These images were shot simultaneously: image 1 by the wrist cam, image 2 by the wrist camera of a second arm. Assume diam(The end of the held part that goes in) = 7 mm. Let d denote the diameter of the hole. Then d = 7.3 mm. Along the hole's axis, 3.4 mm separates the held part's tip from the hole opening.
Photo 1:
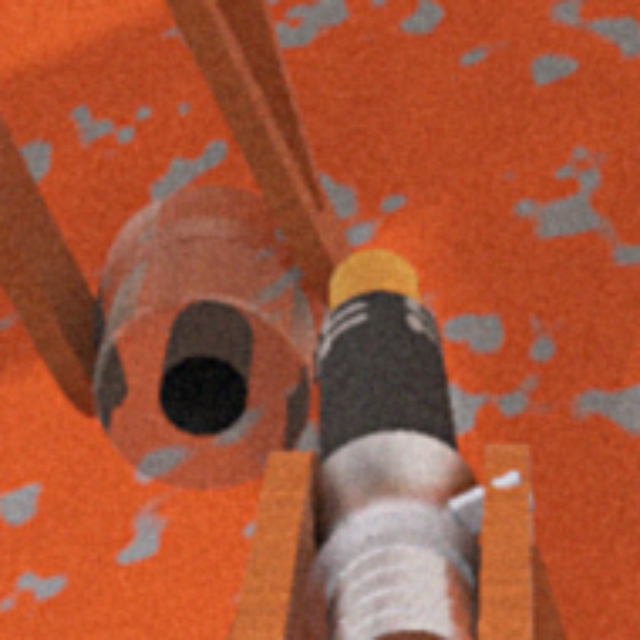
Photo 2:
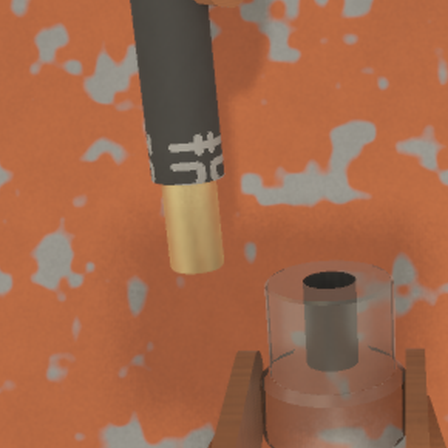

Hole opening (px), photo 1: (203, 396)
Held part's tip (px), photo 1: (374, 289)
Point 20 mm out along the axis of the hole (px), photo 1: (187, 506)
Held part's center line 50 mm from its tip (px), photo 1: (401, 594)
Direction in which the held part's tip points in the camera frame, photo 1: [-0.12, -0.36, 0.92]
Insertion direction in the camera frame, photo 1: [-0.10, -0.37, 0.93]
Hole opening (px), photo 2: (329, 279)
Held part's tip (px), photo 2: (197, 265)
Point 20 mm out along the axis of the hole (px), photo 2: (323, 135)
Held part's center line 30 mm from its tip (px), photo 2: (172, 35)
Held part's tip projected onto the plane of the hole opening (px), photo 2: (199, 290)
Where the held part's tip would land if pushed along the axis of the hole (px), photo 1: (374, 273)
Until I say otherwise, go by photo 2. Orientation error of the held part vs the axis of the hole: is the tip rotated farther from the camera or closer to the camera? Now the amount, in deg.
Closer, 1 degree
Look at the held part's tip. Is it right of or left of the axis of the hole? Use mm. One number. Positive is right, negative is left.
-17
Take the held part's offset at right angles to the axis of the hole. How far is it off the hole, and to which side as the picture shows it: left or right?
17 mm to the left
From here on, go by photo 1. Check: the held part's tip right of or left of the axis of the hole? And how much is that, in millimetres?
Right, 13 mm
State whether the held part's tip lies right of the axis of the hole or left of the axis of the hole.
Right
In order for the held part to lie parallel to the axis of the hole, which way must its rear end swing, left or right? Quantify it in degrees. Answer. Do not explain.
Left, 1 degree
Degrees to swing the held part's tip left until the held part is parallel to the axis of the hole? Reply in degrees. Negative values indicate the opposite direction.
-1
